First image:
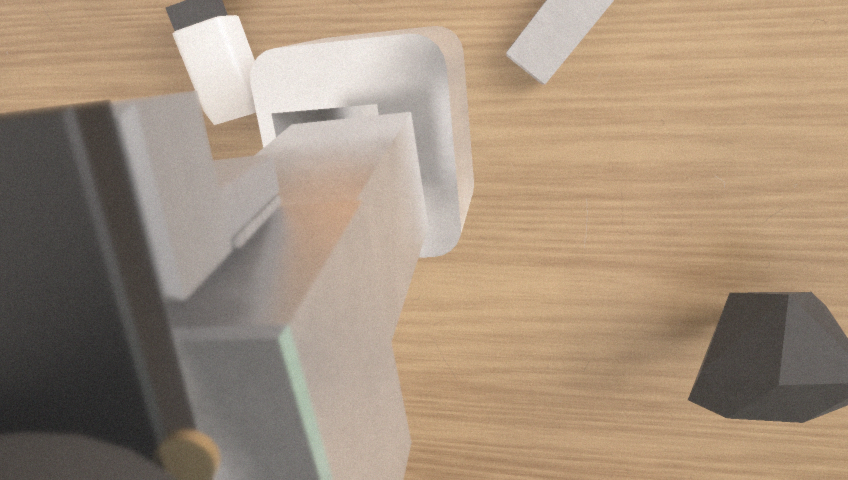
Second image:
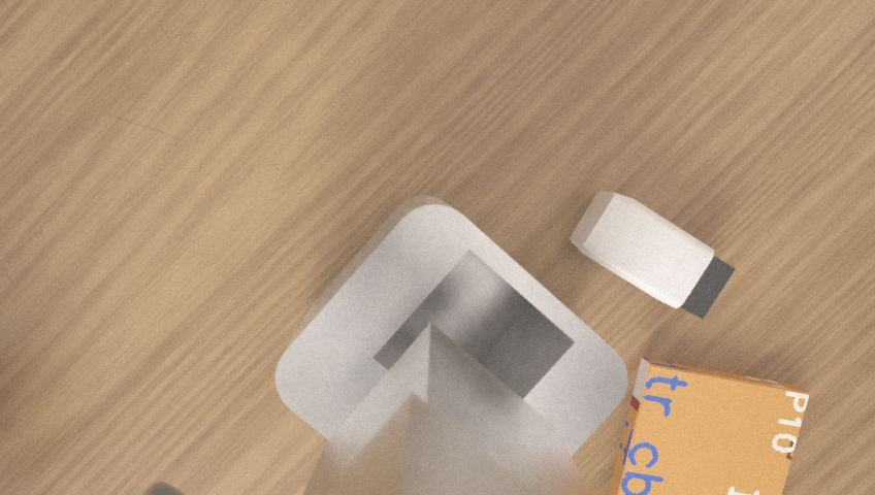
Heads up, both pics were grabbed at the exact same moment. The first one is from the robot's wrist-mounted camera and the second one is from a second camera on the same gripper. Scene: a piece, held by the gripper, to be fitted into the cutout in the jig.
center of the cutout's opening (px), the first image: (332, 163)
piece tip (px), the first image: (361, 176)
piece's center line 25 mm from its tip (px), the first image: (338, 212)
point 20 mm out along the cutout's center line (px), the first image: (311, 180)
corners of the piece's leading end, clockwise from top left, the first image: (291, 124), (410, 111), (428, 226), (318, 233)
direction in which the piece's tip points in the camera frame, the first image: [0.15, -0.45, 0.88]
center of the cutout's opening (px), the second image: (474, 349)
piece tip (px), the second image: (440, 435)
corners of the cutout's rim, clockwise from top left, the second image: (469, 249), (575, 342), (479, 446), (372, 357)
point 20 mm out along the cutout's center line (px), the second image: (487, 377)
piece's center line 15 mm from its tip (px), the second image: (440, 465)
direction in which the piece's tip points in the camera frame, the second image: [0.00, -0.07, 1.00]
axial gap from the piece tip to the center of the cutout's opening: 21 mm
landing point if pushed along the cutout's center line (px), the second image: (433, 398)
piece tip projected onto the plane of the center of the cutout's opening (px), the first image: (378, 158)
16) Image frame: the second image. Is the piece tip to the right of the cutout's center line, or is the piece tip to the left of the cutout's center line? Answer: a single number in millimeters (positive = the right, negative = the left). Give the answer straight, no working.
-13
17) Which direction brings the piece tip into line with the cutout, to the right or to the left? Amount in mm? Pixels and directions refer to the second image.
13 mm right
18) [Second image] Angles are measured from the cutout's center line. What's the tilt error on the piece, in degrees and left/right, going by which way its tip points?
3° right
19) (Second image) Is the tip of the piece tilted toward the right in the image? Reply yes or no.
yes
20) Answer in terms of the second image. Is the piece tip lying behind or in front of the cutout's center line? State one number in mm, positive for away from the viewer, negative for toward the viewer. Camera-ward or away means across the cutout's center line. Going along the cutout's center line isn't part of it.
9
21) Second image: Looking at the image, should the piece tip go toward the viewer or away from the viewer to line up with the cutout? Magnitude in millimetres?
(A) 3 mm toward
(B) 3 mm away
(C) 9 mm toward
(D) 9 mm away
C
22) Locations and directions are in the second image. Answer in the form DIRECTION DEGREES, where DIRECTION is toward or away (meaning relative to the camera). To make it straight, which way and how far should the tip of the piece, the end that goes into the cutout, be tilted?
toward 4
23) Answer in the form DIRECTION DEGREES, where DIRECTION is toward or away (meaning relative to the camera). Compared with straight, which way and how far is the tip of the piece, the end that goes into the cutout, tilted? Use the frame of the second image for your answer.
away 4
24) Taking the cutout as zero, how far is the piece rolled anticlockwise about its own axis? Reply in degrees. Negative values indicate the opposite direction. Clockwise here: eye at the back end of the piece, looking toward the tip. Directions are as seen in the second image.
1
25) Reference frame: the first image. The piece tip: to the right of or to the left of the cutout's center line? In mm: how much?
15 mm right
